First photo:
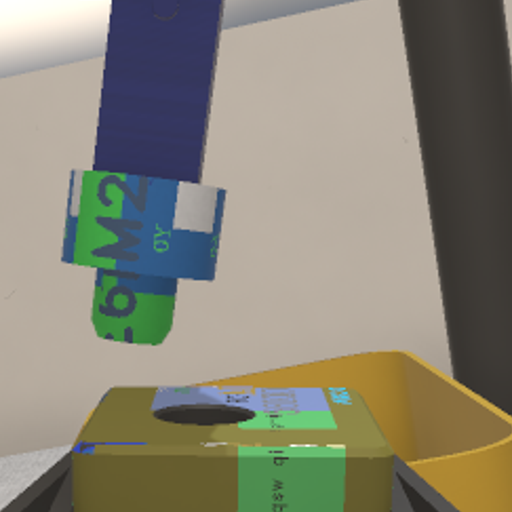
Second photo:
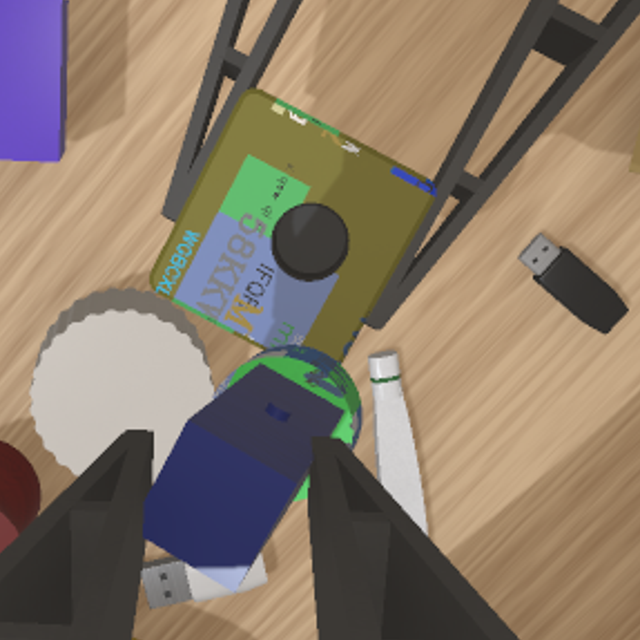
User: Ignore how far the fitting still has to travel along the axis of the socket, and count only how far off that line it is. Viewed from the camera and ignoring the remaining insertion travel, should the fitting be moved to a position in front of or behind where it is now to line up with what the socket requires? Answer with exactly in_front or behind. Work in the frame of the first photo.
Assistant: in_front
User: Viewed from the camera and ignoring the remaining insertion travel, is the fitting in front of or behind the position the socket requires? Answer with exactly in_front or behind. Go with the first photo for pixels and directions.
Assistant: behind
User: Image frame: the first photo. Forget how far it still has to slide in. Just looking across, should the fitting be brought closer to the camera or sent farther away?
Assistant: closer
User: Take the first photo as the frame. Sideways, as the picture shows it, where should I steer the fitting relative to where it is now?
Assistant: Further right
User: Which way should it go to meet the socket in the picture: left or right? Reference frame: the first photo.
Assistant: Right
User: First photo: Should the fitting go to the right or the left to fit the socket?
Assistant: It should go to the right.
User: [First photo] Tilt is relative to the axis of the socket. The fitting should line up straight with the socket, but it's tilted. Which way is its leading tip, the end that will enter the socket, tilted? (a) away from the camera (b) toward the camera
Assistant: b
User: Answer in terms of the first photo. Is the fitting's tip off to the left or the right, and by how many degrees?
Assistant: The left, 7°
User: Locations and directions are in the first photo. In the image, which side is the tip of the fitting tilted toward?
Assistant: Left
